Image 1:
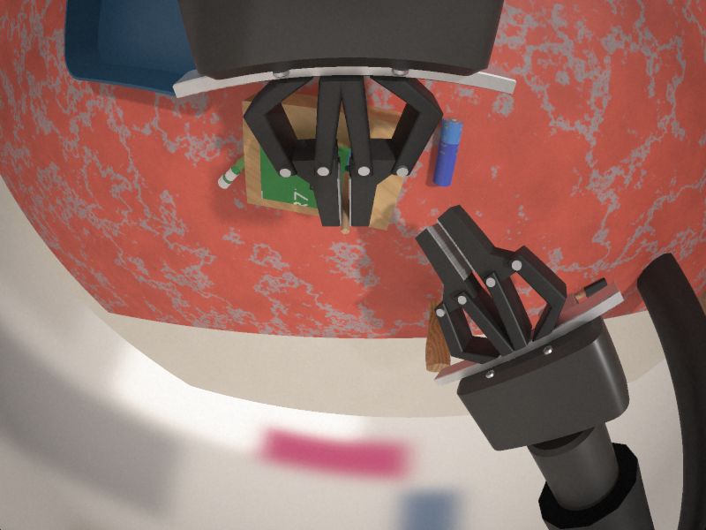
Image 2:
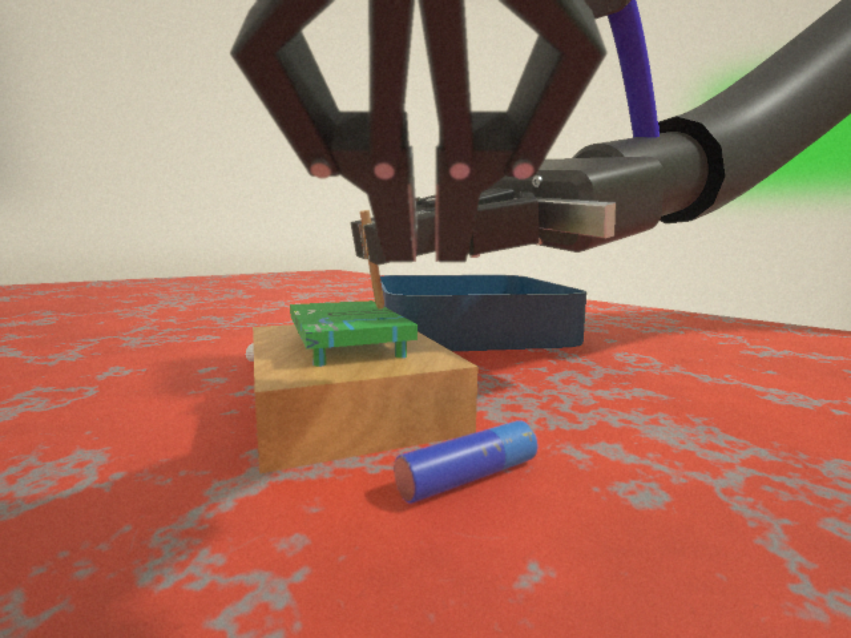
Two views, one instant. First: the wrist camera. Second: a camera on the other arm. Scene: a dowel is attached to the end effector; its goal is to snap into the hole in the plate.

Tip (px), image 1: [346, 172]
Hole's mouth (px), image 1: [348, 168]
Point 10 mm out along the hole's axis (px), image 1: [346, 176]
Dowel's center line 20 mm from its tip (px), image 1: [345, 197]
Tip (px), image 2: [380, 308]
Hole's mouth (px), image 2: [381, 318]
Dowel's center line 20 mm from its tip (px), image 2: [373, 264]
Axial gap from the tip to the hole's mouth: 5 mm
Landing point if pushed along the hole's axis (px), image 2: [380, 318]
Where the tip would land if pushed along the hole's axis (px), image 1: [347, 169]
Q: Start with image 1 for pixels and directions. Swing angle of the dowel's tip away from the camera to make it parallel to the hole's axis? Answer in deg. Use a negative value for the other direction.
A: 10.4
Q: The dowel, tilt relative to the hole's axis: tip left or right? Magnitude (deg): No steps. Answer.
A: 9.3° left
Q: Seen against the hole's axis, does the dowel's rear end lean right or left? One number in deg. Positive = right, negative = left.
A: 9.3
